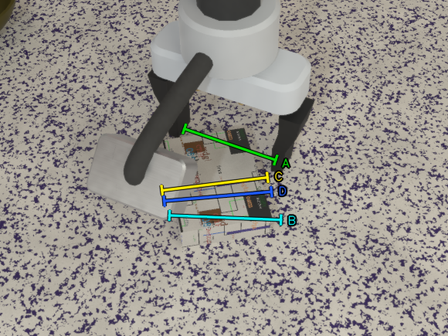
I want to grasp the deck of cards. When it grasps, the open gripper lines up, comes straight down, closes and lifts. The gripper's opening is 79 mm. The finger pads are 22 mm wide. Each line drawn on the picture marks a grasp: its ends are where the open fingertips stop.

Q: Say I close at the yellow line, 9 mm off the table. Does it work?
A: Yes.
